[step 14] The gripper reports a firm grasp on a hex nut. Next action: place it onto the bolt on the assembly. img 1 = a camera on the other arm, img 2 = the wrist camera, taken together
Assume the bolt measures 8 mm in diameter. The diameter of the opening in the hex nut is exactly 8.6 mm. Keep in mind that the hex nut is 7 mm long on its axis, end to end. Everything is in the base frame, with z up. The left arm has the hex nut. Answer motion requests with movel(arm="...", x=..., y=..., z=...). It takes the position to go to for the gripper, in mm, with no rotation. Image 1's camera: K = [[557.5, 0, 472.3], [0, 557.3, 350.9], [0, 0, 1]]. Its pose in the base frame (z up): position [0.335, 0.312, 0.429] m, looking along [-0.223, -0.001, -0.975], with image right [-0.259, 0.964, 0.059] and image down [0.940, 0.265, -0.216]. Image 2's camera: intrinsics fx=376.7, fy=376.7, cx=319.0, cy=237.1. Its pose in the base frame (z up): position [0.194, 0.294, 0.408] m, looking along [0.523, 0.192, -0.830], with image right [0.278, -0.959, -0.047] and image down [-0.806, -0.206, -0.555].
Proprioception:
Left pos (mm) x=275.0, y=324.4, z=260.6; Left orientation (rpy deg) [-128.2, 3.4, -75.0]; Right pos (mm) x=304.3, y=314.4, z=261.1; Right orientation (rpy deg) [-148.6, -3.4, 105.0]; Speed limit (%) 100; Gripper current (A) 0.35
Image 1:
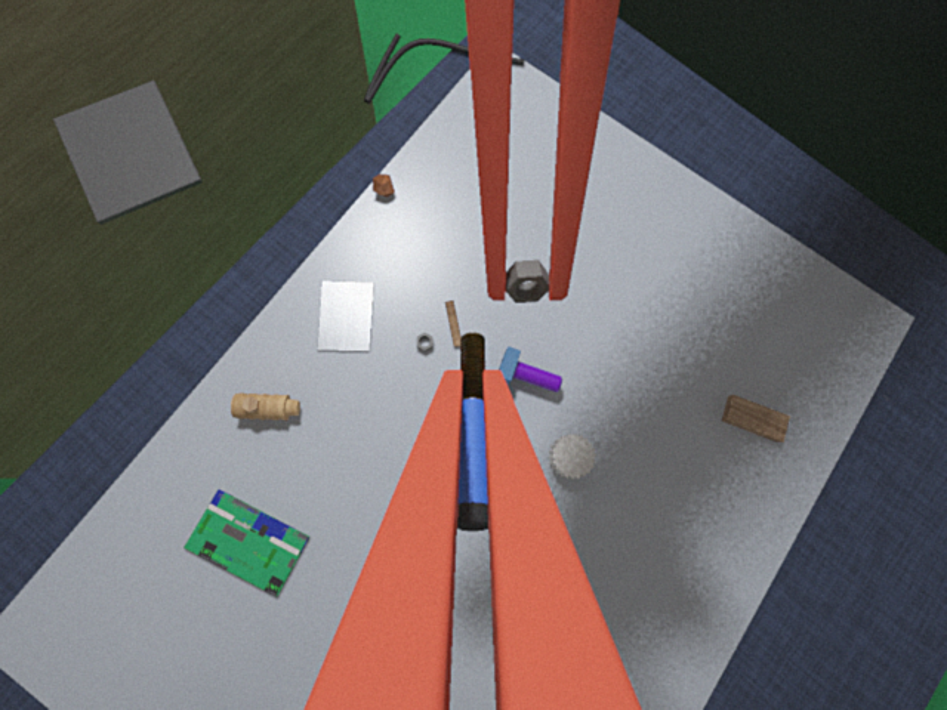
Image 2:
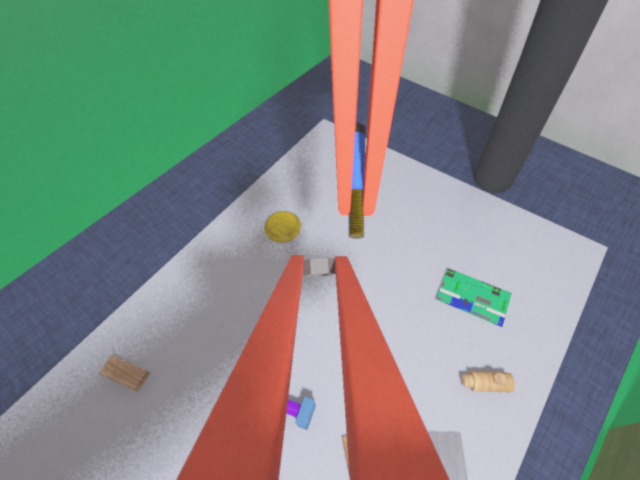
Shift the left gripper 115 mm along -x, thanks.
movel(arm="left", x=160.0, y=324.4, z=260.6)
